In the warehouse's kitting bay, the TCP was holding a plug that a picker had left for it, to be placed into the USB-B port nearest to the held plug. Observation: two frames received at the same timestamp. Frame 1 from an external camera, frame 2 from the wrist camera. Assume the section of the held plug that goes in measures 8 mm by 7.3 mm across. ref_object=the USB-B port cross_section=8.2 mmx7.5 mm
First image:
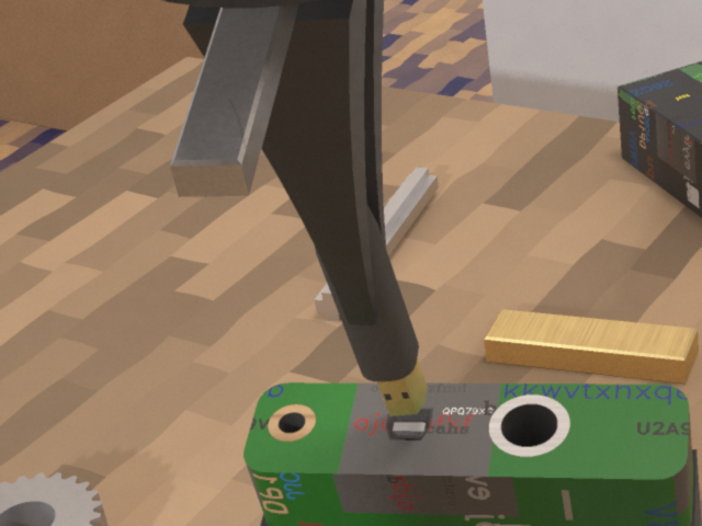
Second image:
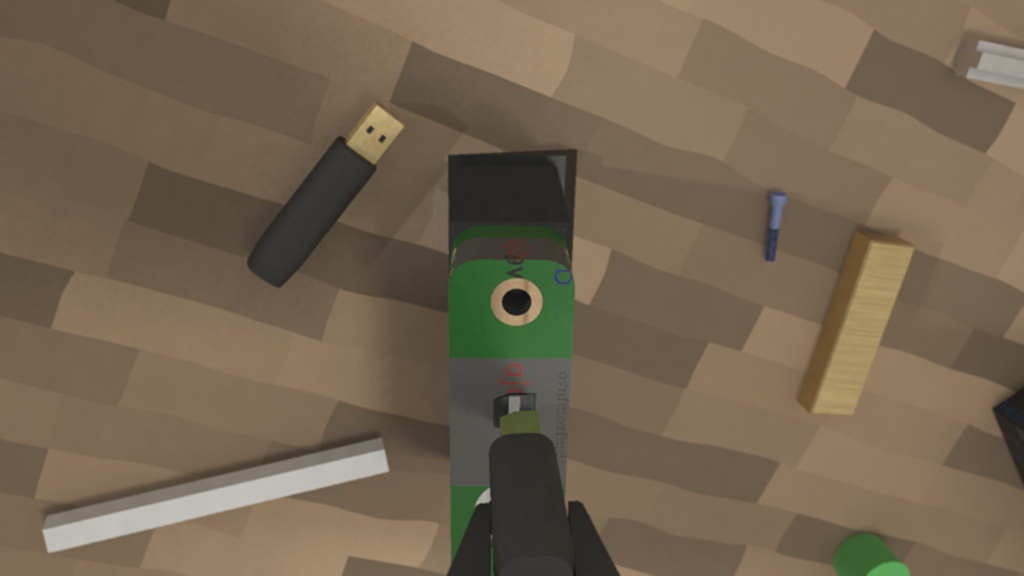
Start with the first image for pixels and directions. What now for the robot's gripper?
Swing the plug's back end 5° right and 3° towards the camera, pivoting on its tip. Turn it 2° clockwise, as seen from its back end. Shift the plug 0.6 mm left and 0.6 mm towards the camera. Then slide it straight in.
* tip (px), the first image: [406, 402]
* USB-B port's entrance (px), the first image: [408, 424]
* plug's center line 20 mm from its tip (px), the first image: [380, 331]
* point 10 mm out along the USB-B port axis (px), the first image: [400, 390]
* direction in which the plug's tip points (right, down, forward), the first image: [0.27, 0.73, 0.63]
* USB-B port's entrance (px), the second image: [514, 412]
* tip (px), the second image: [518, 429]
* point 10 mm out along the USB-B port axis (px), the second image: [515, 439]
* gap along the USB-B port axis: 5.7 mm
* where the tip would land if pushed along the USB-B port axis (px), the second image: [518, 414]
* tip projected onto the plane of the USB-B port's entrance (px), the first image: [410, 421]
